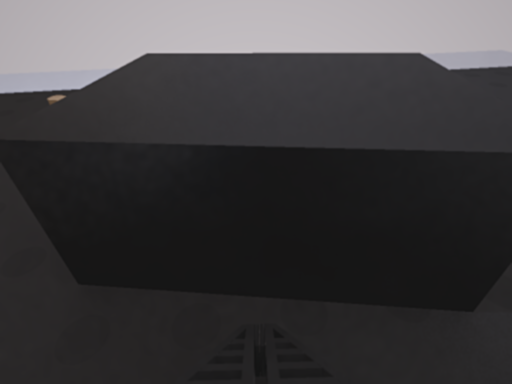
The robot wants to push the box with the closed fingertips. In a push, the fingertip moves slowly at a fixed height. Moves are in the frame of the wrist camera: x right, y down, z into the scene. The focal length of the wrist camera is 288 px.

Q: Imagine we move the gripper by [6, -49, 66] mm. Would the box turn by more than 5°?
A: No.
